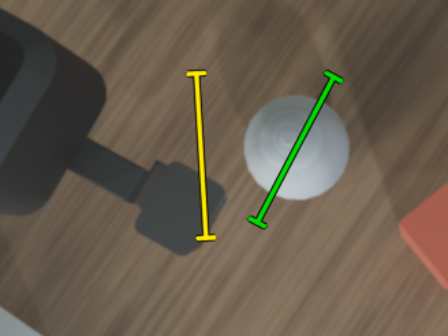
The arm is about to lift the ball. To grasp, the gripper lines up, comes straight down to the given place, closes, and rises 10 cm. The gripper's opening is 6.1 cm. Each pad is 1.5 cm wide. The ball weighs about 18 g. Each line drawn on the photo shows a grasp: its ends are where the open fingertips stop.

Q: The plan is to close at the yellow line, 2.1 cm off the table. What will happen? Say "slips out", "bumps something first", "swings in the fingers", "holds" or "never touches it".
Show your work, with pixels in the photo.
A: Open fingertips: (196, 73) and (206, 237)
Way in: clear.
Between the pads: nothing. They close 0.8 cm to the side of it.
Answer: never touches it
